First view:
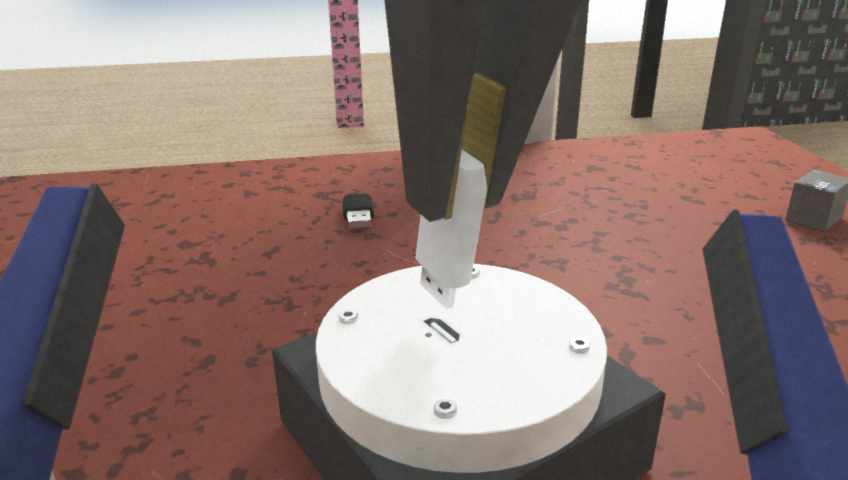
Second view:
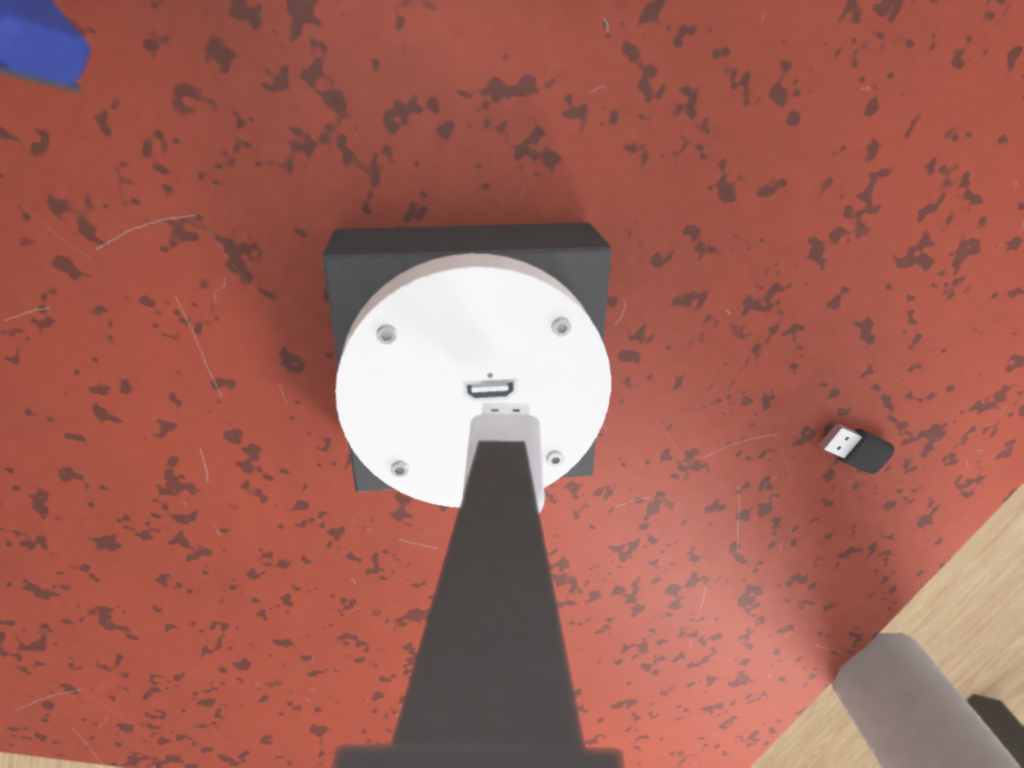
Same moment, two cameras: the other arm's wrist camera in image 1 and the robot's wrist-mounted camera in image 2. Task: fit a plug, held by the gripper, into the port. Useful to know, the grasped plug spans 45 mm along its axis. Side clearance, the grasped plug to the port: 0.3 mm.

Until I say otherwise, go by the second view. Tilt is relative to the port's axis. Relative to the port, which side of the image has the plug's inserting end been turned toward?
Right
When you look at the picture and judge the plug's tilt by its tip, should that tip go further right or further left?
The tip should go further left.
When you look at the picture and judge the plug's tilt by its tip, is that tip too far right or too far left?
The tip is too far right.
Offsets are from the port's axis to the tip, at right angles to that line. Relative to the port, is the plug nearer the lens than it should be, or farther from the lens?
Farther
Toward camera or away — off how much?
1.5 mm away from the camera.
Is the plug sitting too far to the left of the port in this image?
No
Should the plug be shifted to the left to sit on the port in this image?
Yes
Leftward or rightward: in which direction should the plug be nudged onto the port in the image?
Leftward
